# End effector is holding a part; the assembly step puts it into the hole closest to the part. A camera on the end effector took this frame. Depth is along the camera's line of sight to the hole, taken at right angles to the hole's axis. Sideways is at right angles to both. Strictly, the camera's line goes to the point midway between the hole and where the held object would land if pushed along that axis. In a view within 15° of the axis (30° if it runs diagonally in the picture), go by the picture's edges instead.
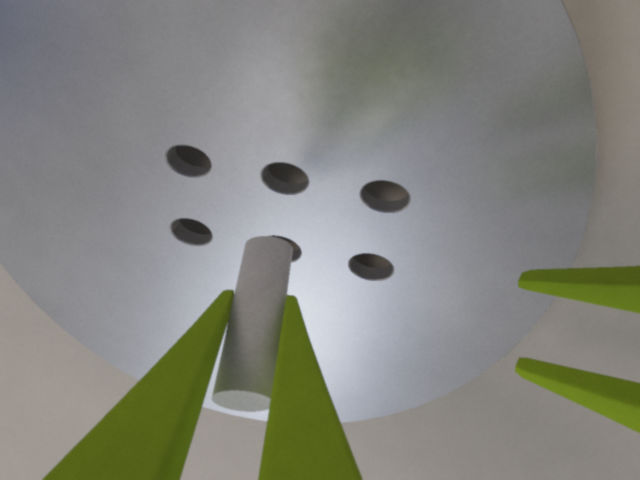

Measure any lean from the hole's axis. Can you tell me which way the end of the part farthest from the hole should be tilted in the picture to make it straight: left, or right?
Left

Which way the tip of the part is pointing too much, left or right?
It points too much to the left.

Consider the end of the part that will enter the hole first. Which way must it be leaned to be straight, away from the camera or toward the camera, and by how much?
Away from the camera, 6°

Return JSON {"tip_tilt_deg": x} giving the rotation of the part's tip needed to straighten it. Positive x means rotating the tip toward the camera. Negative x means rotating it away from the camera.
{"tip_tilt_deg": -6}

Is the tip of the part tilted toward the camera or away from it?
toward

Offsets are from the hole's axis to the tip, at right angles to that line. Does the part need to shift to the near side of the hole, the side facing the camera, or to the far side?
near

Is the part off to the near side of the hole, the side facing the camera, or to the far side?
far

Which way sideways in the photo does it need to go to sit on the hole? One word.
left

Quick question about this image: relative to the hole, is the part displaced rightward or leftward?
It's displaced rightward.
